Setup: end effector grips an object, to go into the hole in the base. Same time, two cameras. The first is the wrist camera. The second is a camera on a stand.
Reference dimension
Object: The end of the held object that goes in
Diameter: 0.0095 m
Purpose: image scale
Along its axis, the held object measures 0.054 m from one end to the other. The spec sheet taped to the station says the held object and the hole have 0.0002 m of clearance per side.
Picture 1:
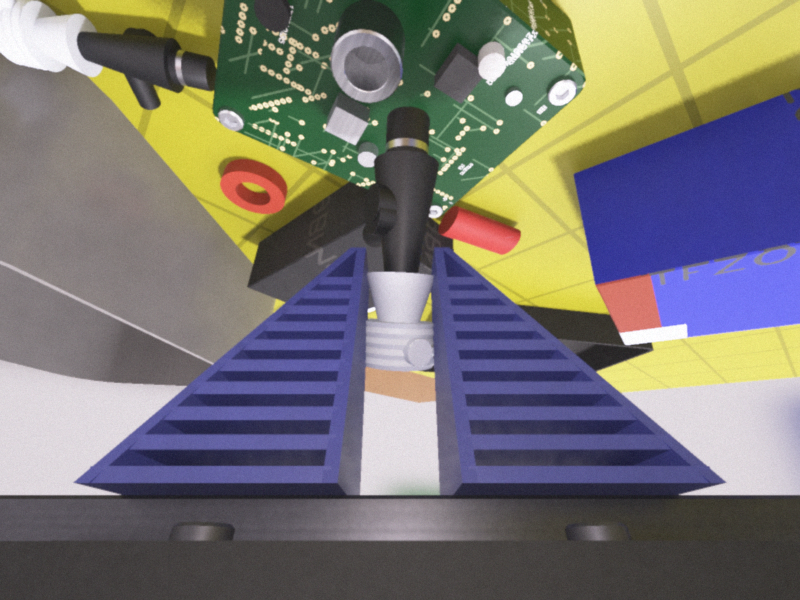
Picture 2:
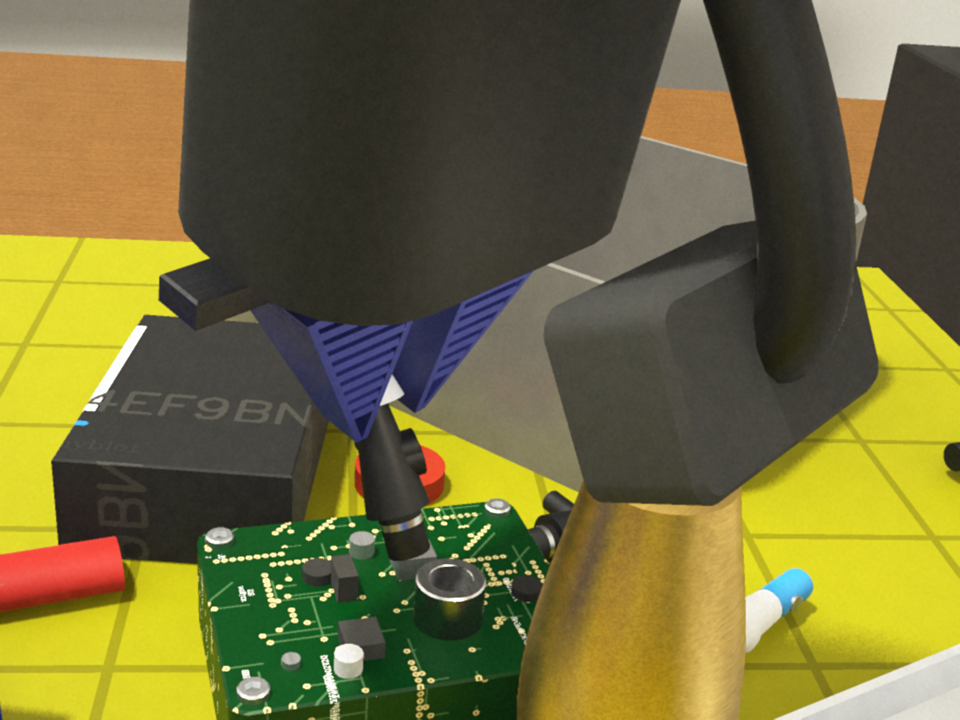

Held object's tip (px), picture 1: (408, 117)
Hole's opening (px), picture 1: (366, 70)
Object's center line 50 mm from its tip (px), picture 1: (397, 345)
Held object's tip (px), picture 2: (409, 553)
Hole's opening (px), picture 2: (451, 578)
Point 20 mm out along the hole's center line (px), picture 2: (457, 503)
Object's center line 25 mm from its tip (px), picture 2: (380, 445)
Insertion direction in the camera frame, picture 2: [-0.08, 0.90, 0.44]
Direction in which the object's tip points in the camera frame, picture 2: [0.24, 0.96, 0.16]
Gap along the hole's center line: 9 mm
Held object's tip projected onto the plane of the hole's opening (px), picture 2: (407, 587)
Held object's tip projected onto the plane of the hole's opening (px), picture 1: (410, 89)
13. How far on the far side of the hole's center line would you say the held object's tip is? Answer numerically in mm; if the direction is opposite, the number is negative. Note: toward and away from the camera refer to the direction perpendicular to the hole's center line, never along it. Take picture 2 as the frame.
-5
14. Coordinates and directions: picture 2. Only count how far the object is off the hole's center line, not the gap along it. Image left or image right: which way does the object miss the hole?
Image left
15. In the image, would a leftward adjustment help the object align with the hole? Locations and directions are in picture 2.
No
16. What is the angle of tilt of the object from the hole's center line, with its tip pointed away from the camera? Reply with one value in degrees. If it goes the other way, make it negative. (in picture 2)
-16.8
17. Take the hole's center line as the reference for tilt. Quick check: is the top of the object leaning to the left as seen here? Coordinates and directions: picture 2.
Yes.
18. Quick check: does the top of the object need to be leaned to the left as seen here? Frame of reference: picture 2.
No.
